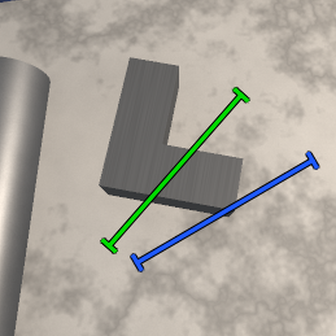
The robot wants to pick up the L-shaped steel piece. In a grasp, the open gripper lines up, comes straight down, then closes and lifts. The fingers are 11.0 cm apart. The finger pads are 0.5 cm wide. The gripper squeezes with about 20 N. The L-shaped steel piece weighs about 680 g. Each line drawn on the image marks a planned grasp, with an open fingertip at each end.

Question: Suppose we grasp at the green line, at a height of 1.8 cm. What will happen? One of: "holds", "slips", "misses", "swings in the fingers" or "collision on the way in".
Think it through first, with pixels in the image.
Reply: Open fingertips: (109, 245) and (241, 94)
Way in: clear.
The fingers overlap it by 0.9 cm from their tips.
Width at the pads: 3.4 cm
Once gripped, the pads press on it about 30° from head-on.
Weight: about 680 g
Center of mass: (162, 149), 1.9 cm horizontally from the middle of where it's gripped
That's more twist than the pads can resist.
Answer: swings in the fingers
